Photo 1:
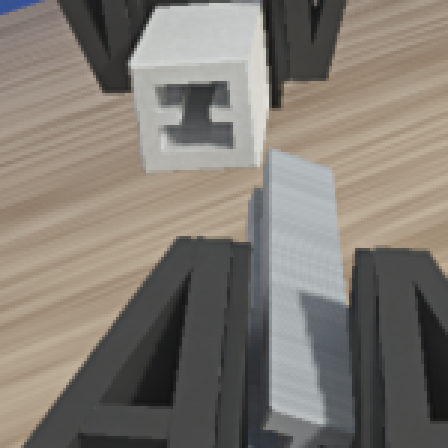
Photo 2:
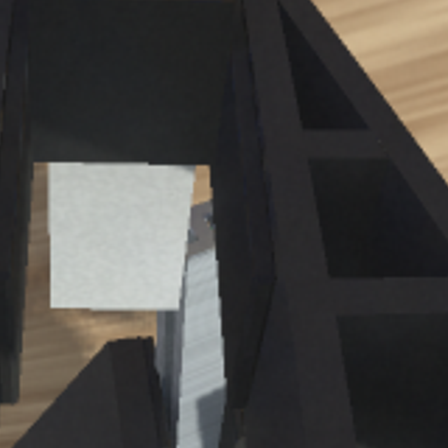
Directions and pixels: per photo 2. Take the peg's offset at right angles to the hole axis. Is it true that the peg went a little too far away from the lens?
Yes

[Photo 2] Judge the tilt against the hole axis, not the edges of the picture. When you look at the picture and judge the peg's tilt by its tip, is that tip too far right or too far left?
The tip is too far left.

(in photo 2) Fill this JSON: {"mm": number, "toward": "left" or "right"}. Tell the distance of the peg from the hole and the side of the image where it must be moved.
{"mm": 9, "toward": "left"}

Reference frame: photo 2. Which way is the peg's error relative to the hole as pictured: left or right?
Right
